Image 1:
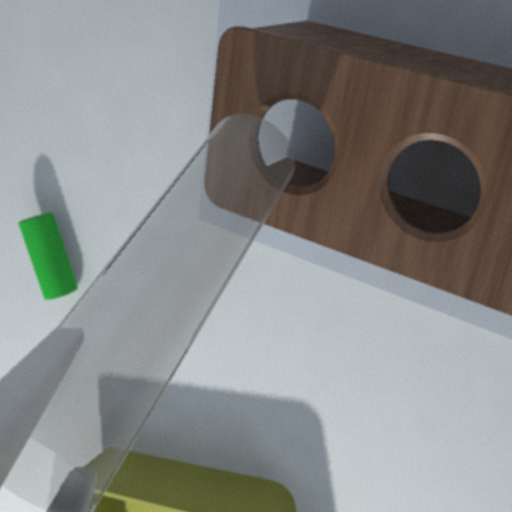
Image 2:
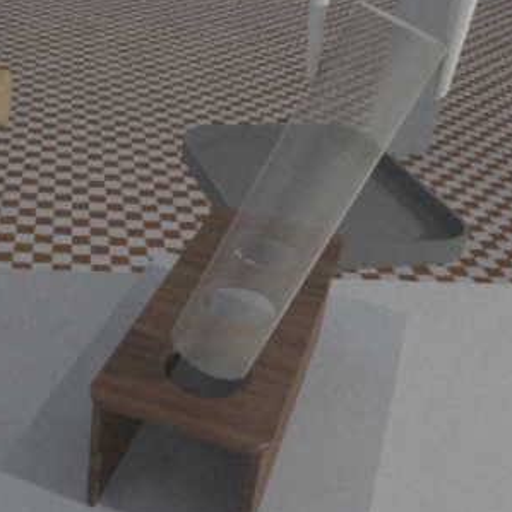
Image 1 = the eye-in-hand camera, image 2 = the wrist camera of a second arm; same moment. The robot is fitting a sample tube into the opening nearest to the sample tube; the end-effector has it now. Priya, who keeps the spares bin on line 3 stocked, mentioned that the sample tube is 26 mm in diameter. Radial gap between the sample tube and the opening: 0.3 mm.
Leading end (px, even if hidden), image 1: (253, 152)
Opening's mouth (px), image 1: (292, 145)
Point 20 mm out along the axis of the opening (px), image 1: (257, 160)
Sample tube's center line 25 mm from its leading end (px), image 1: (219, 202)
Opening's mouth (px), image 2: (204, 367)
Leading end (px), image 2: (207, 354)
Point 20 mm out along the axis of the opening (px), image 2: (212, 316)
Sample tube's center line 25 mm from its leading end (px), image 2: (245, 289)
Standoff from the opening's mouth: 1.06 cm
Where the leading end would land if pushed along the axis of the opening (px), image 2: (203, 381)
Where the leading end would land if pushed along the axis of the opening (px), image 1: (272, 144)

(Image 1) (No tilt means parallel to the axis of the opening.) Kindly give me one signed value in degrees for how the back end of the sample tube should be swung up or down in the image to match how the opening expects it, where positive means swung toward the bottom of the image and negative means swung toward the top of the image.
-21°

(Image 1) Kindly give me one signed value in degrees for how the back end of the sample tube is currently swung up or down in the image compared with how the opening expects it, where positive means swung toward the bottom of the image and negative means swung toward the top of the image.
+21°

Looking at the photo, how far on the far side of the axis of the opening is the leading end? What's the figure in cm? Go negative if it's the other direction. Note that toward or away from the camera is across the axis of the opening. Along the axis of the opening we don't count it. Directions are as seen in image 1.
0.65

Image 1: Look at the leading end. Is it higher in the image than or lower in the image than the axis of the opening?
Higher
